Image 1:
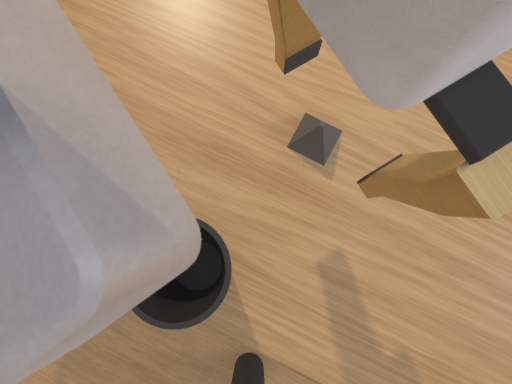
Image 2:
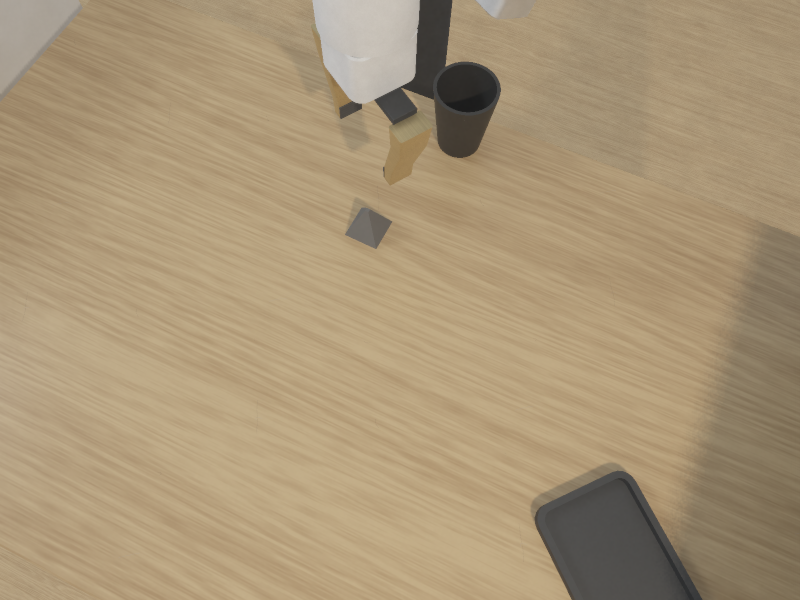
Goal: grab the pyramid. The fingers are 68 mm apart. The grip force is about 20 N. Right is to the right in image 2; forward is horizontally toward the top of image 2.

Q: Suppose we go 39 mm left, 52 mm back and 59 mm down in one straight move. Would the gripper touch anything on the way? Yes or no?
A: No
